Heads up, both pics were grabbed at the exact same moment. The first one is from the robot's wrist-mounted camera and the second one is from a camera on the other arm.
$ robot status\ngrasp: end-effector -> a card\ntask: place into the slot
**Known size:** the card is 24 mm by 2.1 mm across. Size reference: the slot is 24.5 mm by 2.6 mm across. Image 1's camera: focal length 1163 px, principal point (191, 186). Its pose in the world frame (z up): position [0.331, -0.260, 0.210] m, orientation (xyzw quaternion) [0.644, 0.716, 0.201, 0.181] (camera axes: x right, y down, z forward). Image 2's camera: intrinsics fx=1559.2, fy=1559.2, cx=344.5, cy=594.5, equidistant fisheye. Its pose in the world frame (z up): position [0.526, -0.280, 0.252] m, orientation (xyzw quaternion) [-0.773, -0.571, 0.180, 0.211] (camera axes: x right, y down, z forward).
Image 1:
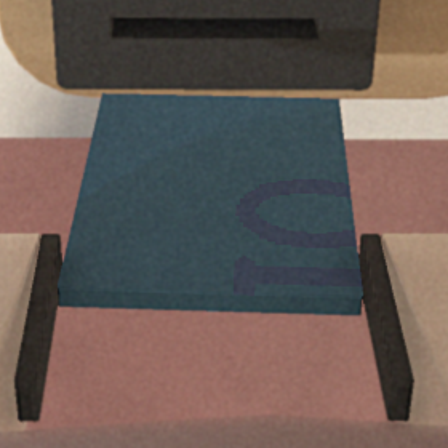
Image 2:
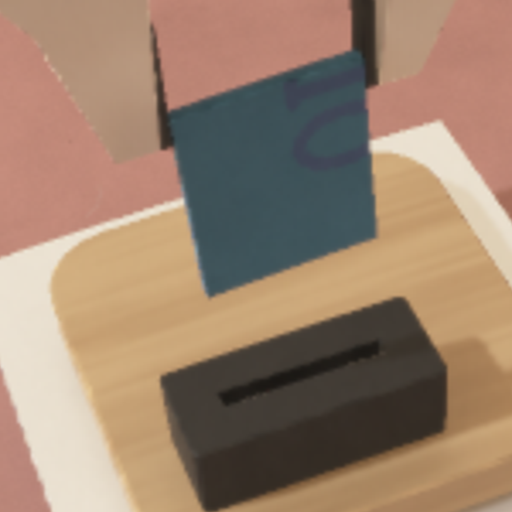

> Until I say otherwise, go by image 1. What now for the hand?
Tilt the card's back end 2.8° right, pivoting on its leading end. Move the card 1 mm away from the camera. Then slide it straight in.
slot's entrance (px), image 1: (215, 29)
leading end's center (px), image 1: (220, 103)
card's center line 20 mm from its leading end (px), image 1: (213, 216)
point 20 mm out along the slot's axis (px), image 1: (218, 107)
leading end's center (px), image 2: (291, 263)
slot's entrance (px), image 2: (302, 371)
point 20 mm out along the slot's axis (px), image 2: (293, 273)
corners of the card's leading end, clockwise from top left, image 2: (203, 288), (371, 228), (378, 238), (208, 299)
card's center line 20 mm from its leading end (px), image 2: (275, 155)
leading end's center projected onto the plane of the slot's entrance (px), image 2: (300, 366)
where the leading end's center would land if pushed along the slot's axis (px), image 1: (216, 21)
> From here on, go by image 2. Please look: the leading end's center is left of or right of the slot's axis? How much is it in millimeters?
0 mm
